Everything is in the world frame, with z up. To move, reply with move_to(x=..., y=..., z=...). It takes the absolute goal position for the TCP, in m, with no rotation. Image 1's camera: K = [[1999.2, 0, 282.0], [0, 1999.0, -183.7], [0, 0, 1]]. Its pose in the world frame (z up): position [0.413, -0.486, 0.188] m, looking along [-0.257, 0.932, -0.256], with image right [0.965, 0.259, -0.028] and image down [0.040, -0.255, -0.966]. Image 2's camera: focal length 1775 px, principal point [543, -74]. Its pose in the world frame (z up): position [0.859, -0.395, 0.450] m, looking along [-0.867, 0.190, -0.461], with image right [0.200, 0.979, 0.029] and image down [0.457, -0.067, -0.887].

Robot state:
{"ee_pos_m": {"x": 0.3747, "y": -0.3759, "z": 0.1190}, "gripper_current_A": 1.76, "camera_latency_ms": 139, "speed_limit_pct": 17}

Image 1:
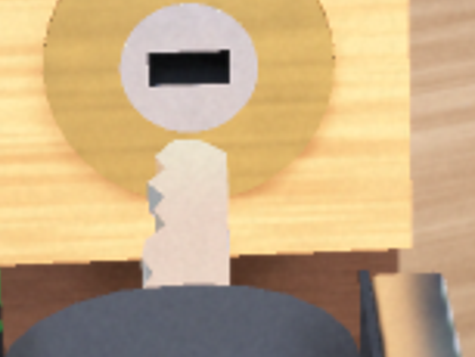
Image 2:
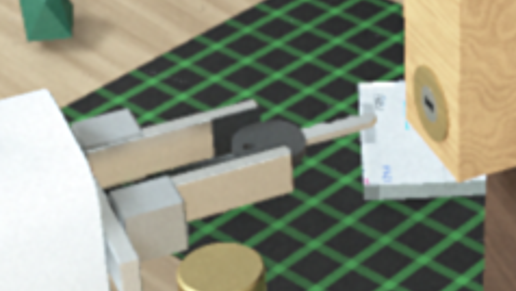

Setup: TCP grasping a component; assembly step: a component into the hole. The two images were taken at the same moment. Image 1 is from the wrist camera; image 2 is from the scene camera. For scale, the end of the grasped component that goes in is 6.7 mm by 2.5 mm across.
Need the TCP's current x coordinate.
0.3747

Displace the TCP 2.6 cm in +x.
move_to(x=0.4007, y=-0.3759, z=0.1190)
